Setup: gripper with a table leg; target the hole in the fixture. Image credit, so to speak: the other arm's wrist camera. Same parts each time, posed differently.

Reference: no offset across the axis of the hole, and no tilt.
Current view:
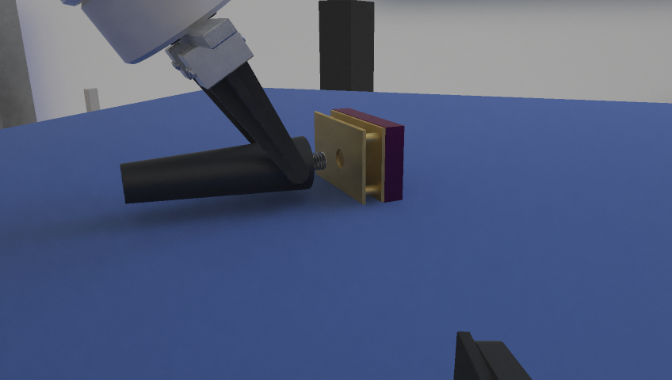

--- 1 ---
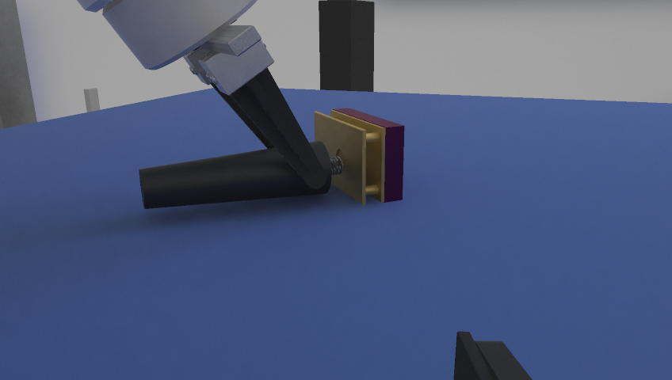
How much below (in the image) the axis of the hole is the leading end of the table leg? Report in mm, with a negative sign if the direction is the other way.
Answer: 4

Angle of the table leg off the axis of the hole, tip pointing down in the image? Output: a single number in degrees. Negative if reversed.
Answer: 0.0

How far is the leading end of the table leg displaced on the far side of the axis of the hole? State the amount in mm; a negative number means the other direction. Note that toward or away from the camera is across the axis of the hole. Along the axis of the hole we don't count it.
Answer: -3

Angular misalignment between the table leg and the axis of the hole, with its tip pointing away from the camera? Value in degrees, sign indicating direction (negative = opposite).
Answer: 0.0

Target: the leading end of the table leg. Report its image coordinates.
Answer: (339, 165)

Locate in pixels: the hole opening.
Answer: (339, 158)

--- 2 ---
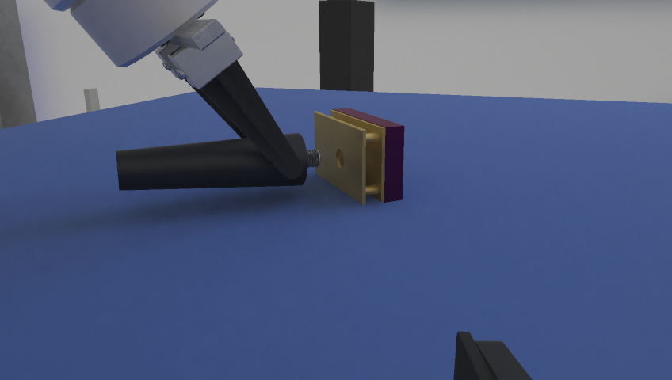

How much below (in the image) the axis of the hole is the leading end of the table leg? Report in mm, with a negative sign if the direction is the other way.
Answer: -2

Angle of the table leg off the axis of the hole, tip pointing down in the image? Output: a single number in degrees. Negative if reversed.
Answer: 2.7

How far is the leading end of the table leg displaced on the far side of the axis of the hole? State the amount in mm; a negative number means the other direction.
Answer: 4

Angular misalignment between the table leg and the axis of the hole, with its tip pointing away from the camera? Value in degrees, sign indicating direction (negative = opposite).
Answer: -0.4

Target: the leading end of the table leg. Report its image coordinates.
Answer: (317, 158)

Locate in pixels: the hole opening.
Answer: (339, 158)

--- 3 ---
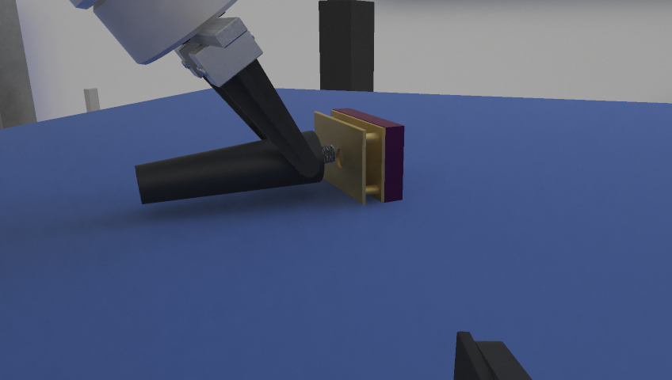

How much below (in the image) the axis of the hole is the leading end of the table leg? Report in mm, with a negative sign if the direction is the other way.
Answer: -3

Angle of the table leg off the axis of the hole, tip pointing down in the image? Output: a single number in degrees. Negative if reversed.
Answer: -2.6

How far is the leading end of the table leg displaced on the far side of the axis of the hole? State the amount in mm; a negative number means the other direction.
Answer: 2

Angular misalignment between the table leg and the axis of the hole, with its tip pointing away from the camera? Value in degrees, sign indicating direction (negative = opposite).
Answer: -1.2

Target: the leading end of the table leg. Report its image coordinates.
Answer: (332, 153)

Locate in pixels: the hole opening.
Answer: (339, 158)

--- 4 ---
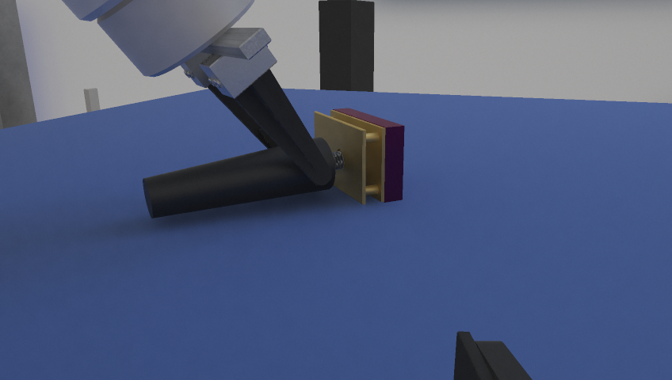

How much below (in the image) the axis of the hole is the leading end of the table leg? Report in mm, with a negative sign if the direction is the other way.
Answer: 1

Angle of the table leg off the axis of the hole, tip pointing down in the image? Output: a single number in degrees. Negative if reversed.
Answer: -4.1

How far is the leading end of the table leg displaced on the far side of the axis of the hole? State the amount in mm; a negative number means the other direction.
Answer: -2

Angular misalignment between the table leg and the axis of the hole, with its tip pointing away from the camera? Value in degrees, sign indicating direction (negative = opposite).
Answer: 3.5

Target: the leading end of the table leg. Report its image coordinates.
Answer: (340, 159)

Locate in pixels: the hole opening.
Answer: (339, 158)

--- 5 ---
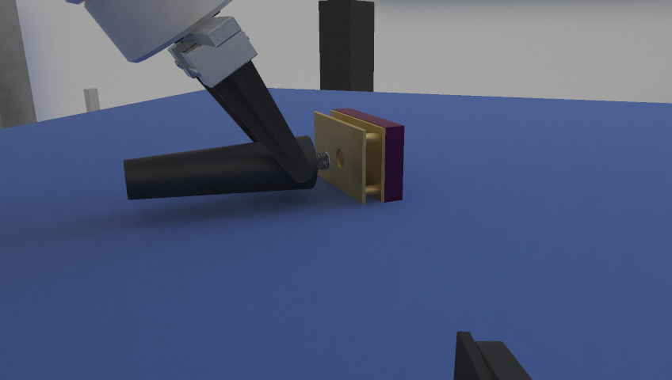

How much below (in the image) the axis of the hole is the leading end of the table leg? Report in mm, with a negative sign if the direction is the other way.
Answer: 0

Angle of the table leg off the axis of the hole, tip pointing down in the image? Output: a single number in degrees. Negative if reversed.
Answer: 1.0

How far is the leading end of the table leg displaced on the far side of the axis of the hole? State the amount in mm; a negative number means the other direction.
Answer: -2

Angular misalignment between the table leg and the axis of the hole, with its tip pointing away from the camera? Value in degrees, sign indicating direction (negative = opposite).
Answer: -0.6

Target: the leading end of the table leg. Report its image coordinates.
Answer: (327, 160)

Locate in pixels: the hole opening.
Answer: (339, 158)

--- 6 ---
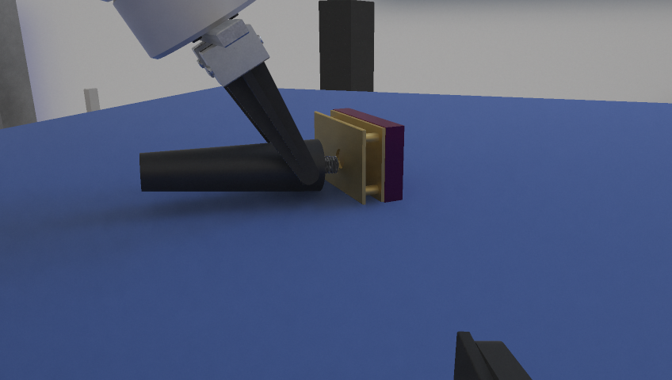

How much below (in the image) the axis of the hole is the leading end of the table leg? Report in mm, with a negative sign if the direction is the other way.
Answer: 3

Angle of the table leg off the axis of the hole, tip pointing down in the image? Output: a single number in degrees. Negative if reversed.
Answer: 4.3

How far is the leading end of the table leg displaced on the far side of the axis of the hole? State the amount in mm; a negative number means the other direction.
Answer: 3

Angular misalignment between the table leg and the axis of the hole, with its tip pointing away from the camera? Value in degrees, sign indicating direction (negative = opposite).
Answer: -4.3

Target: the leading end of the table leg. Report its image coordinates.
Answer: (336, 164)

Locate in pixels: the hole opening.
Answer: (339, 158)

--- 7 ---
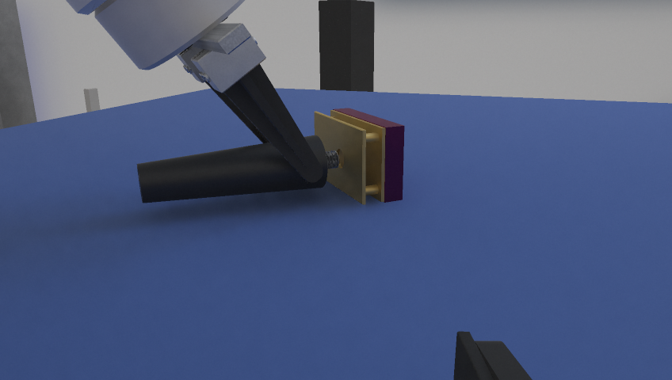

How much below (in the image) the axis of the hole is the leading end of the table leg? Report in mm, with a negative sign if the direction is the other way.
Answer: 0

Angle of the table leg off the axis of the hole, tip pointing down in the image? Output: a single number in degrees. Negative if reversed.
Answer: -0.4

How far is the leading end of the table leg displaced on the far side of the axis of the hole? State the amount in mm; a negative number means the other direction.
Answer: 0

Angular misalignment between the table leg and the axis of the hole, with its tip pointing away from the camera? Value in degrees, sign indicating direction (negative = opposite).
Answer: -1.1

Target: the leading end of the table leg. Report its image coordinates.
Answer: (336, 159)

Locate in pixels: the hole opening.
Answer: (339, 158)
